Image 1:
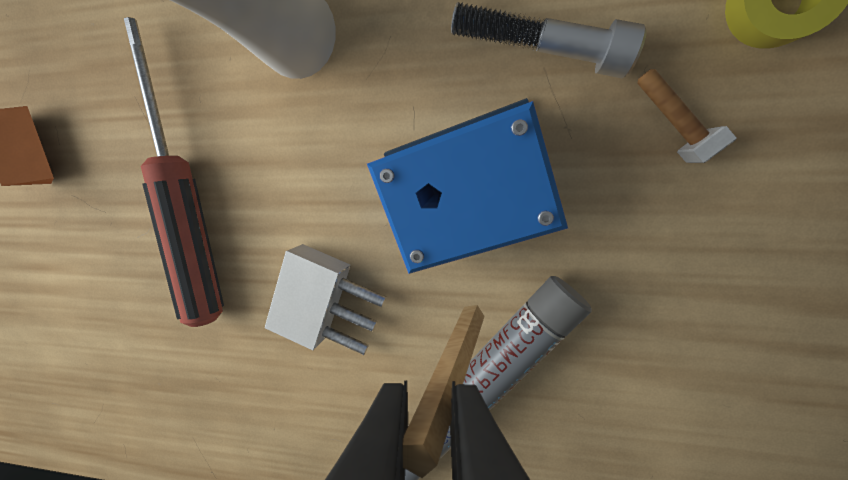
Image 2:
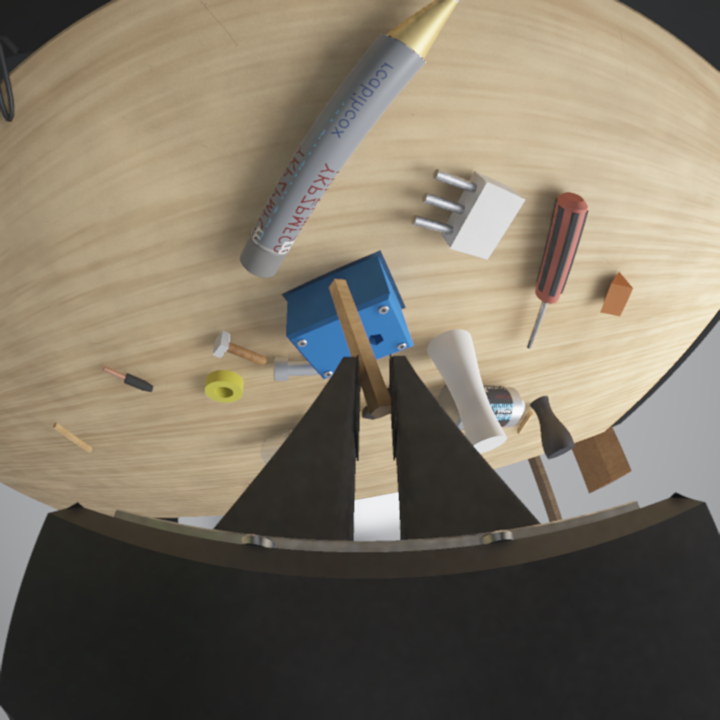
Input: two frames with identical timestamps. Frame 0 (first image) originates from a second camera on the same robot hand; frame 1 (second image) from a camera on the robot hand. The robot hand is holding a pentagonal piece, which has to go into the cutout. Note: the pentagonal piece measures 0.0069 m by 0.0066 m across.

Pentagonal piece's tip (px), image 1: (473, 314)
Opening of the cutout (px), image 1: (428, 197)
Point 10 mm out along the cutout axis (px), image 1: (423, 202)
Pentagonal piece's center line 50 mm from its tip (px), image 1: (429, 426)
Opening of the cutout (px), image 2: (375, 339)
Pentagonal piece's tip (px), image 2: (338, 285)
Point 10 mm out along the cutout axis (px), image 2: (379, 355)
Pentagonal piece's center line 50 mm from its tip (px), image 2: (374, 388)
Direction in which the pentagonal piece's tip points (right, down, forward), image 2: [-0.27, -0.75, 0.60]
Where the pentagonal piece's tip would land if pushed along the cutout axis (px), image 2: (337, 281)
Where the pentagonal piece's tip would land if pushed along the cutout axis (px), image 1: (473, 310)

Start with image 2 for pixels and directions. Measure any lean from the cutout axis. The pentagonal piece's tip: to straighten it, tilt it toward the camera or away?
Away, by 2°.

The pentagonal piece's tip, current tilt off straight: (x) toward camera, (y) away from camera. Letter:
x

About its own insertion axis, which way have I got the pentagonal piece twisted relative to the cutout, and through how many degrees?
Clockwise, through 21 degrees.

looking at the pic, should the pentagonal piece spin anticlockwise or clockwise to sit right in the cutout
anticlockwise

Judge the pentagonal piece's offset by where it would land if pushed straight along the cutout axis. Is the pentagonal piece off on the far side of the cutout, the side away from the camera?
No

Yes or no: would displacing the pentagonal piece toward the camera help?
No

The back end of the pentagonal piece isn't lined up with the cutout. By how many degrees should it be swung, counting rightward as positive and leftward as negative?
-7°

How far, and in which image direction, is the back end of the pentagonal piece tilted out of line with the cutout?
7° to the right

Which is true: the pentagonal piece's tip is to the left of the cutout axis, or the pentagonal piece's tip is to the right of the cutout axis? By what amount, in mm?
Left, 11.3 mm

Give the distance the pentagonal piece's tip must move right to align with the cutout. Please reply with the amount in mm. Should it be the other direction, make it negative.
11.3
